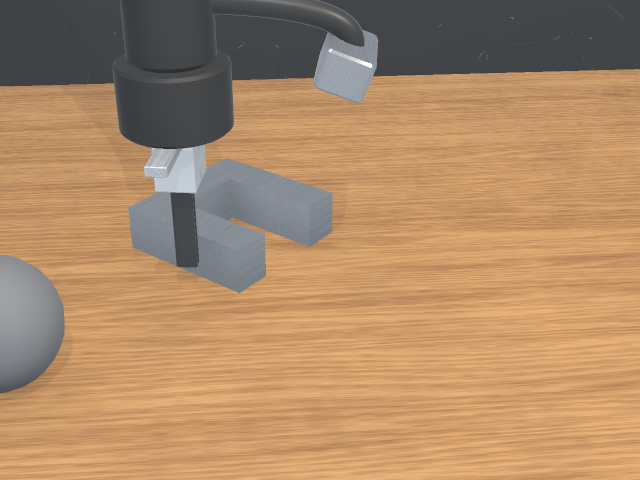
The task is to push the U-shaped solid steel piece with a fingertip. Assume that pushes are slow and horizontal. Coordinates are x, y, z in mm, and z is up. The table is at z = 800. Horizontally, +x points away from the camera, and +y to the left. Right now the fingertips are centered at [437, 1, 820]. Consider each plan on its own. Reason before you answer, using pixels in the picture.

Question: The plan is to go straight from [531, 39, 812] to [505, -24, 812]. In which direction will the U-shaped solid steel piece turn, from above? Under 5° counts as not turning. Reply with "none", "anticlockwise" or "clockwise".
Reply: Center of mass: [225, 217]
Path: [150, 205] to [237, 222]
Looking along the push, its line passes 2 mm left of the center of mass.
That leaves almost no lever to turn it.
Answer: none

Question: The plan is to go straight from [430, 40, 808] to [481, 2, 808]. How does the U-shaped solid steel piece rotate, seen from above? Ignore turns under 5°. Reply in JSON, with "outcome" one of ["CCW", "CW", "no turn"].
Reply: Center of mass: [225, 217]
Path: [123, 286] to [195, 244]
Looking along the push, its line passes 1 mm right of the center of mass.
That leaves almost no lever to turn it.
Answer: {"outcome": "no turn"}

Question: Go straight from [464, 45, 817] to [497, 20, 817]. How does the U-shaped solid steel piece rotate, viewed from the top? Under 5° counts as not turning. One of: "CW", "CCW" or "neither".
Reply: Center of mass: [225, 217]
Path: [124, 245] to [170, 220]
Looking along the push, its line passes 24 mm left of the center of mass.
Pushing on the left turns it clockwise.
Answer: CW

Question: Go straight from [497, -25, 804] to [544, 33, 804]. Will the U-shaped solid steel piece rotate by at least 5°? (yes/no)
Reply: Center of mass: [225, 217]
Path: [238, 237] to [163, 205]
Looking along the push, its line passes 1 mm left of the center of mass.
That leaves almost no lever to turn it.
Answer: no

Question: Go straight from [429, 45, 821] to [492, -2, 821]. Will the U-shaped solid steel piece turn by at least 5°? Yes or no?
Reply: Center of mass: [225, 217]
Path: [113, 268] to [202, 219]
Looking along the push, its line passes 3 mm left of the center of mass.
That leaves almost no lever to turn it.
Answer: No

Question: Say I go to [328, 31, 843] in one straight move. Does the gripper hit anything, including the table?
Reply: Path of the gripper's tip: [188, 263] to [97, 335]
Height above the table: 20 mm to 43 mm
Nothing is in the way.
Answer: No.
